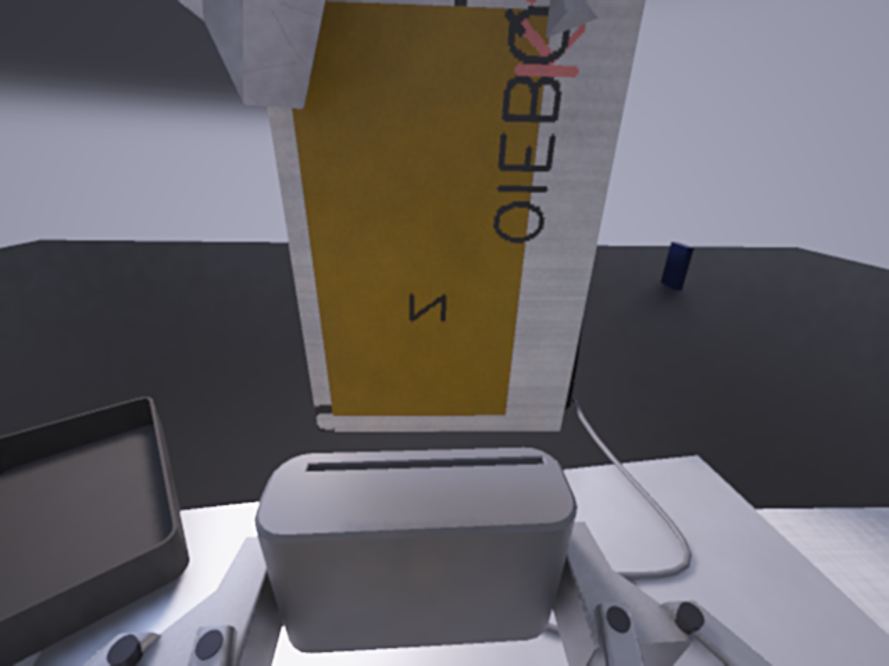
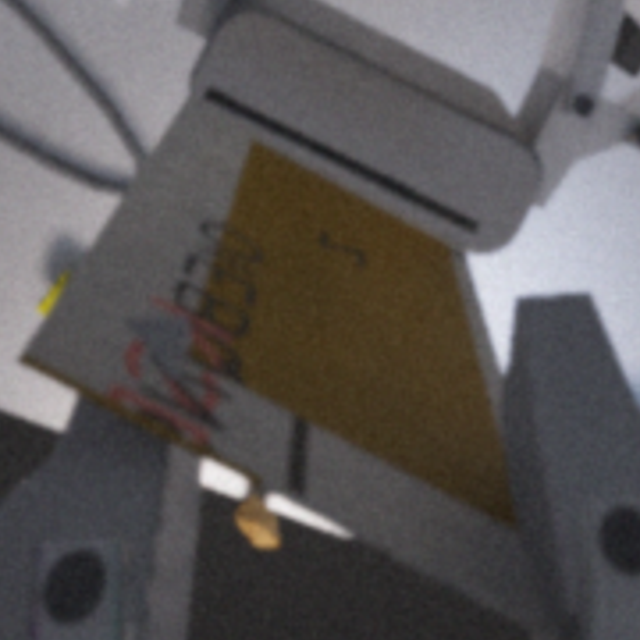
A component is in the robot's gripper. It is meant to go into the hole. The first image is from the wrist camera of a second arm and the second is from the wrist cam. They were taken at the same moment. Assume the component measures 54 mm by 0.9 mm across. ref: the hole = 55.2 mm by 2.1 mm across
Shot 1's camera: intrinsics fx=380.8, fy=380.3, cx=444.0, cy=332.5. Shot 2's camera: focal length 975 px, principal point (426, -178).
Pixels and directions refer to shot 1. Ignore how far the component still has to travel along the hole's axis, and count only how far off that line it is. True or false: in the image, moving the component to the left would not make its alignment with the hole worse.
True
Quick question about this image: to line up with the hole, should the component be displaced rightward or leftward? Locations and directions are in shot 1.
It should be displaced leftward.
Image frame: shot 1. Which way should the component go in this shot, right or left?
It should go left.
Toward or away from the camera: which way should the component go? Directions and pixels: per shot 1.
Toward the camera
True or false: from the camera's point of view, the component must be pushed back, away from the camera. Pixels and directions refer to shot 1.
False
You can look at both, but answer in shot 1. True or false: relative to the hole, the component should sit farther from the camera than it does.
False
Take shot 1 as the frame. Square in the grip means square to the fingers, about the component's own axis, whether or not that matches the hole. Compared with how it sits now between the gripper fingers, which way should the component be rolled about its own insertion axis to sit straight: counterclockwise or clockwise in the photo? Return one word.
counterclockwise
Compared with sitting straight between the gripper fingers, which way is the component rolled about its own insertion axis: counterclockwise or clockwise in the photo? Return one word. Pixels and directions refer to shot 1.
clockwise
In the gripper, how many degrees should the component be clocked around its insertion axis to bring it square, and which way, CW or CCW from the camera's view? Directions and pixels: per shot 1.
30.8° CCW
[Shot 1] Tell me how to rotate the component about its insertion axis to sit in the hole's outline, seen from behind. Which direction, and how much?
Counterclockwise, 1.8 degrees
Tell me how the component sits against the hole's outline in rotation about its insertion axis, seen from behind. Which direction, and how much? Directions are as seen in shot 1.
Clockwise, 1.8 degrees
